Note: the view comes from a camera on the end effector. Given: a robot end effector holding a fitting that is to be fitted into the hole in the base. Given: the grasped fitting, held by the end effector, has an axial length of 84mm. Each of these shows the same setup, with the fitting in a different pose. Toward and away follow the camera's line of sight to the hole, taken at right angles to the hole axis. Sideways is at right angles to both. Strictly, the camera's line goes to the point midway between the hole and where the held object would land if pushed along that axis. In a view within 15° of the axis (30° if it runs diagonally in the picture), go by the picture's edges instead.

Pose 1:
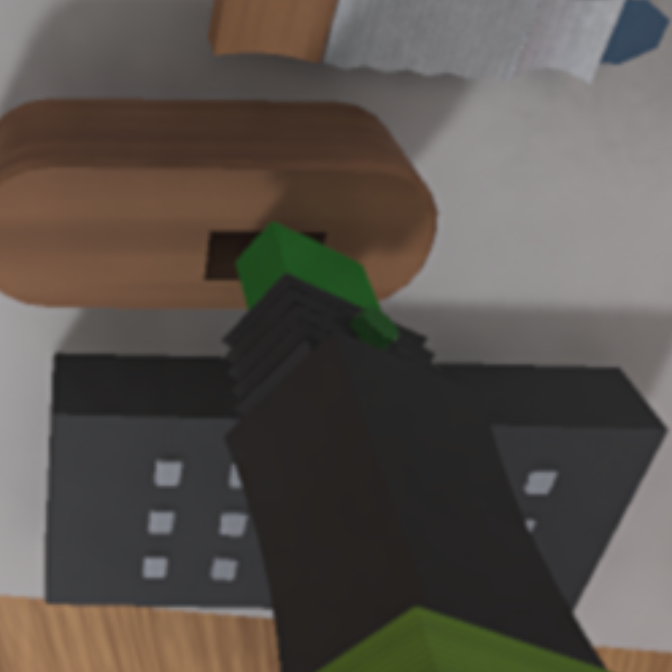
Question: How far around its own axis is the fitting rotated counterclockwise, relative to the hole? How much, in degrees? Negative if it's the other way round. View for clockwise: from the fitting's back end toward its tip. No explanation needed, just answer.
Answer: -29
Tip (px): x=298, y=260

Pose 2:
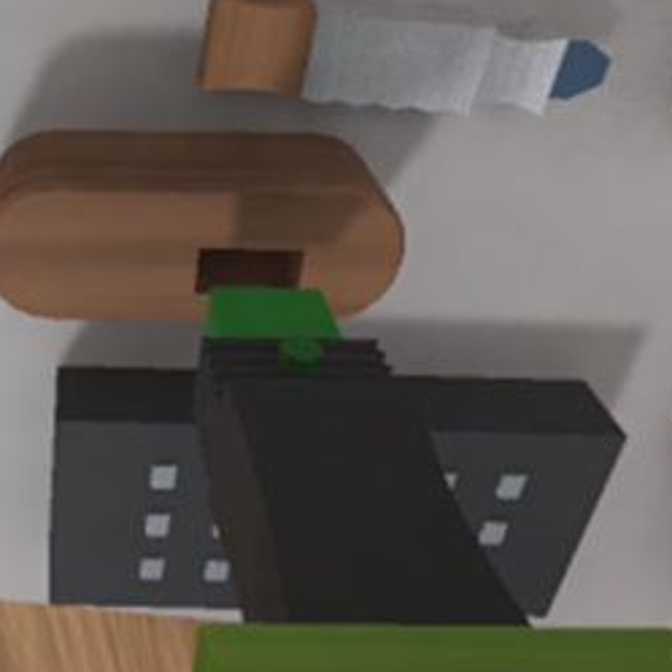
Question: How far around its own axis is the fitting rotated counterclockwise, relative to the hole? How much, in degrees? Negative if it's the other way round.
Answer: 0
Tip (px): x=261, y=310

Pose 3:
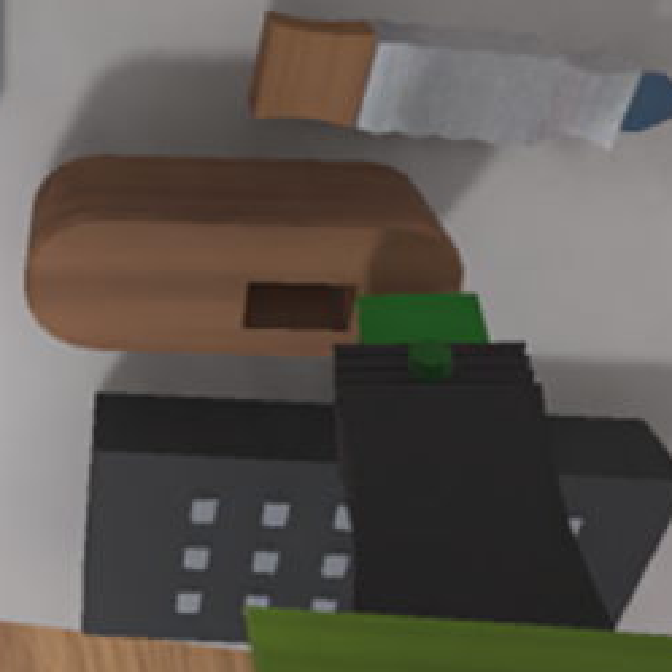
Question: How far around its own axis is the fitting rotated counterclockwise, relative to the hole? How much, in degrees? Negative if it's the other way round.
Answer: 12
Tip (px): x=415, y=316

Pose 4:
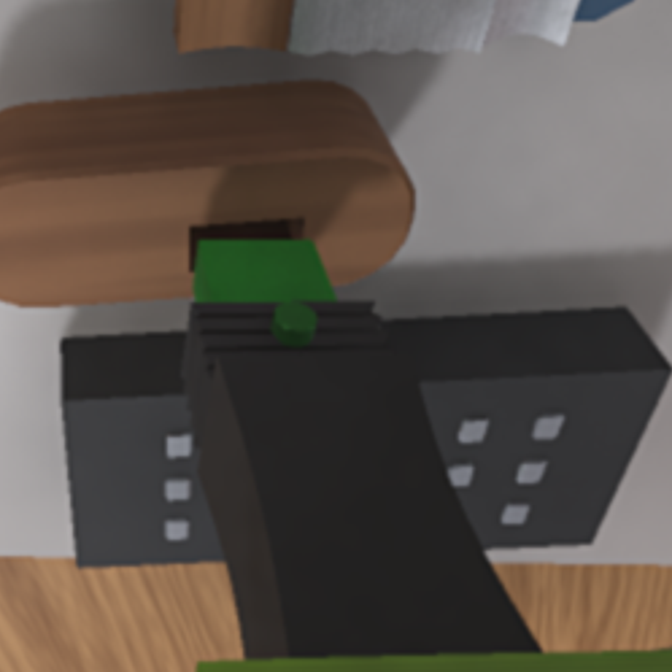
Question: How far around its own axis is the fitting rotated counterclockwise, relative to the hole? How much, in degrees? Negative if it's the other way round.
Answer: -6
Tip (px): x=251, y=261

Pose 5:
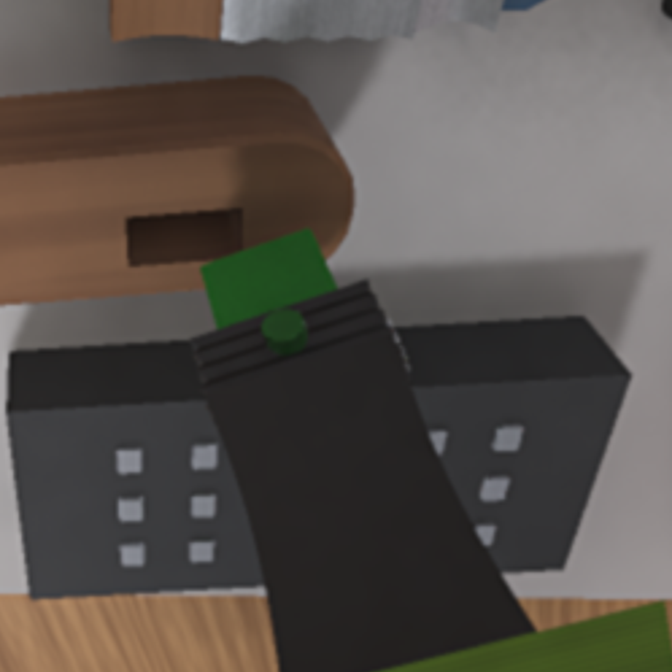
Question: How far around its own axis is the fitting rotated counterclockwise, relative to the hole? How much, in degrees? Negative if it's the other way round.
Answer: 18
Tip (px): x=261, y=266
